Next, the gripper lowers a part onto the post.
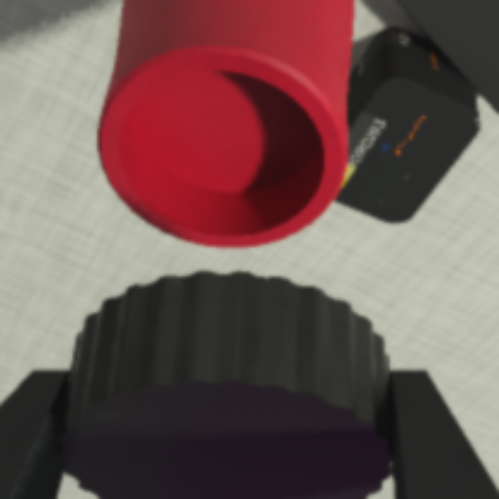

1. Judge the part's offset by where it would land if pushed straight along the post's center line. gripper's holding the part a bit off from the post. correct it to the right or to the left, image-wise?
to the left

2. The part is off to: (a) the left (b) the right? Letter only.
b

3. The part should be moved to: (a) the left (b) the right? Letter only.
a

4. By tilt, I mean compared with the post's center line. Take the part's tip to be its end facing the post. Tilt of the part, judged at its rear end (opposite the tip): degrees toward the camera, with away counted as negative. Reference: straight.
-8.0°

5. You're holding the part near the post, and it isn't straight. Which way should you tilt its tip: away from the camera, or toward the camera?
away

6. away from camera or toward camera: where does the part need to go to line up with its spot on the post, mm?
toward camera, 10.5 mm

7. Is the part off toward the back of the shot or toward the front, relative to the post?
Toward the back

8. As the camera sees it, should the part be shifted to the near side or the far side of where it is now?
the near side
